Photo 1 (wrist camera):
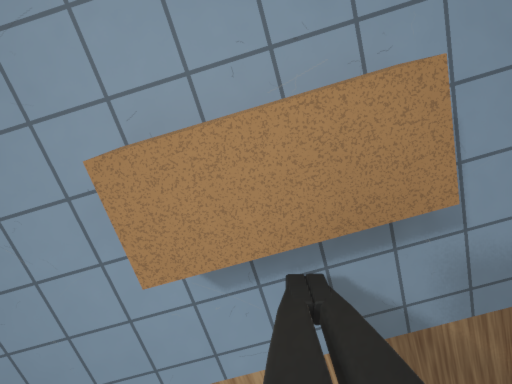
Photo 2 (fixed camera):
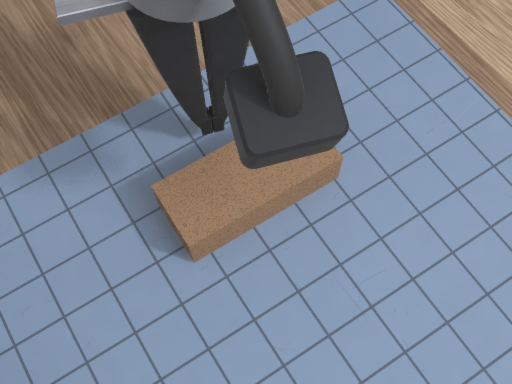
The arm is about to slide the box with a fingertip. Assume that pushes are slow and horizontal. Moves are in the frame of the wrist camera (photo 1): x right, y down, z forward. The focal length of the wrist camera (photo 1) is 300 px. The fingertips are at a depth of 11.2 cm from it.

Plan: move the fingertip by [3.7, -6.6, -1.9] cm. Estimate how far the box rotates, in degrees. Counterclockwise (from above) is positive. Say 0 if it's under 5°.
31

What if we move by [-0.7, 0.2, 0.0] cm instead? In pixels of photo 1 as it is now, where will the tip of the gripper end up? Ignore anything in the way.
[286, 288]

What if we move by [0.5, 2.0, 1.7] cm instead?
[309, 317]

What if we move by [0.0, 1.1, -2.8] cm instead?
[320, 352]

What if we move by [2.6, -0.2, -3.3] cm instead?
[422, 314]

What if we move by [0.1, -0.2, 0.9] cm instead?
[303, 272]
